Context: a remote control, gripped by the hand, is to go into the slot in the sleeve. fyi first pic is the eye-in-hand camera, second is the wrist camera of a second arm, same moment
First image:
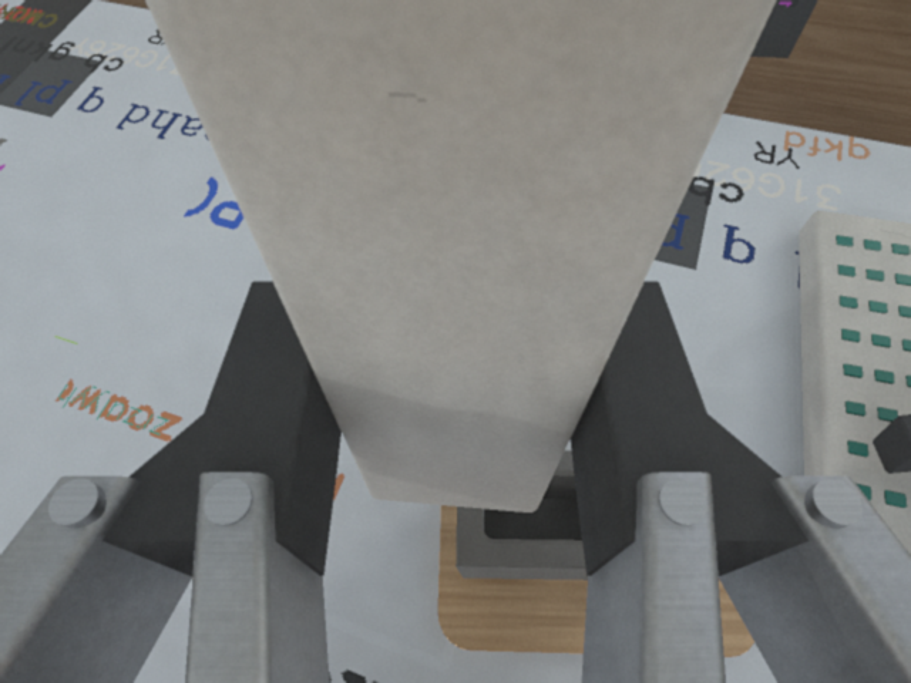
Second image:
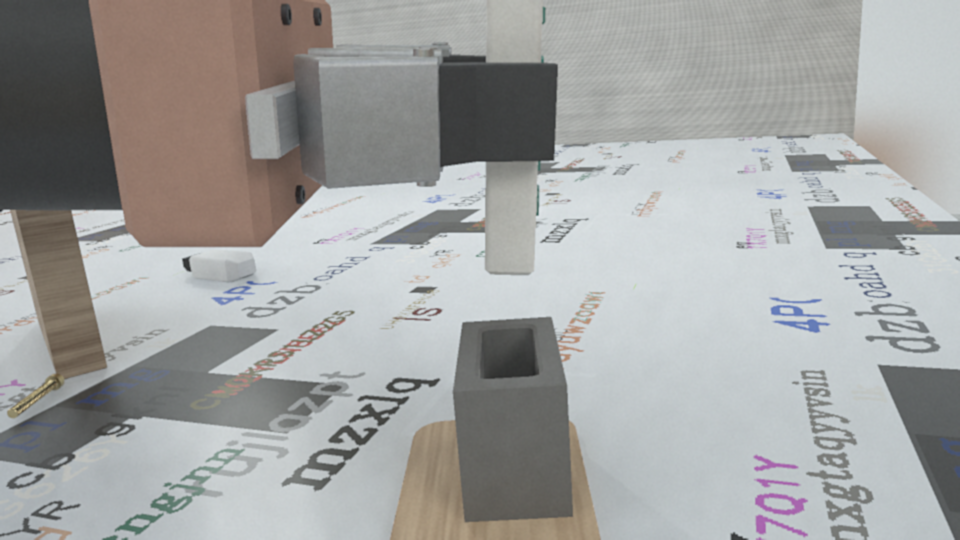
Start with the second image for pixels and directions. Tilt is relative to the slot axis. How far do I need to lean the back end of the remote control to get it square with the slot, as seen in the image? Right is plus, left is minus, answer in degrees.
-5°
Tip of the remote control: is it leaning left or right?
Left.
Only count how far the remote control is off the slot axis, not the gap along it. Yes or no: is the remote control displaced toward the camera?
No
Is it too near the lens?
No
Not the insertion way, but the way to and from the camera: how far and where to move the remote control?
22.8 mm closer to the camera
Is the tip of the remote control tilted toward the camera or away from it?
away
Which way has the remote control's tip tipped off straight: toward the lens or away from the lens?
Away from the lens, by 3°.
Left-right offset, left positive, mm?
-2.6 mm
